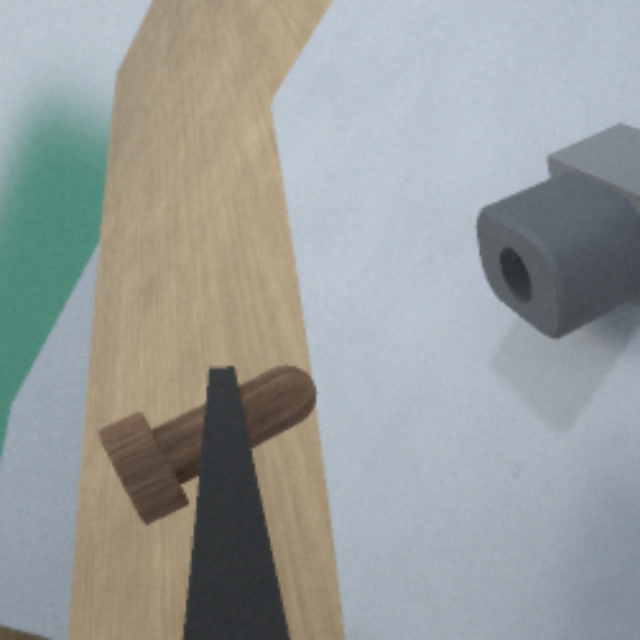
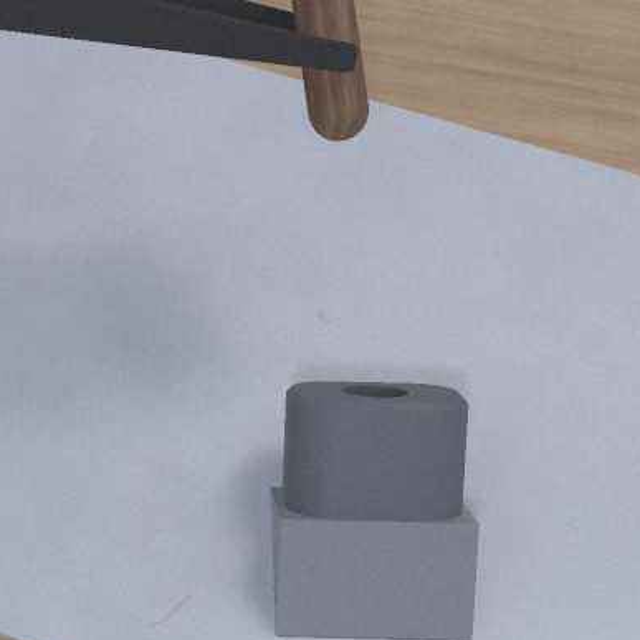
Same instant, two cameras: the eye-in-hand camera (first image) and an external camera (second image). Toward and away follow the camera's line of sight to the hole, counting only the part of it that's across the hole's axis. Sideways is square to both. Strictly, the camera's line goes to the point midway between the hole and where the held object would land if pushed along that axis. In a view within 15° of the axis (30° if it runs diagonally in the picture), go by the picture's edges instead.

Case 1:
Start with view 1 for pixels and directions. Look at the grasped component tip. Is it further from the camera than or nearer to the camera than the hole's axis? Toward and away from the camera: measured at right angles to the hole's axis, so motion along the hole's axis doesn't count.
nearer
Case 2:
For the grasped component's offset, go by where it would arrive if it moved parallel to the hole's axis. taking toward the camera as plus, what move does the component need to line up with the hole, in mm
-9 mm
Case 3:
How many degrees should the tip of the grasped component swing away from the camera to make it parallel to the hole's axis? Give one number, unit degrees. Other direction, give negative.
-6
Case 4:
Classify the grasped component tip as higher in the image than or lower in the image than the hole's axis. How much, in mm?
lower, 5 mm
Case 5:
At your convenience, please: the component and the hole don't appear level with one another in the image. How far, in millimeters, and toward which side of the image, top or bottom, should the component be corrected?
Toward the top, 5 mm
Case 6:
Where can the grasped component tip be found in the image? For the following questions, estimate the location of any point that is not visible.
(311, 381)
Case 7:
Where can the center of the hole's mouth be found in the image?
(515, 275)
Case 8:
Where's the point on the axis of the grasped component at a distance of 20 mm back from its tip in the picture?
(230, 424)
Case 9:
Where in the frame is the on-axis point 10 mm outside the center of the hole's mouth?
(480, 290)
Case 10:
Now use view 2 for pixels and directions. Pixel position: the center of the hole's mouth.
(375, 391)
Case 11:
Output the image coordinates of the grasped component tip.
(342, 140)
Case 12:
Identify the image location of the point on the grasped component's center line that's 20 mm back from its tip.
(329, 51)
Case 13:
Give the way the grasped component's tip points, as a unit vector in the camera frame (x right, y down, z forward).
[0.15, 0.98, 0.11]
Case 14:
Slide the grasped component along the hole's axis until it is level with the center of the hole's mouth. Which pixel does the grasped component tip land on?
(331, 391)
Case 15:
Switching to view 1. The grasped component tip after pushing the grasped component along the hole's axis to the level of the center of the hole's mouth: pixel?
(536, 287)
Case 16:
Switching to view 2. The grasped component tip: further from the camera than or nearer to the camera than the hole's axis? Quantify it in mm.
nearer, 2 mm
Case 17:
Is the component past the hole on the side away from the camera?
No
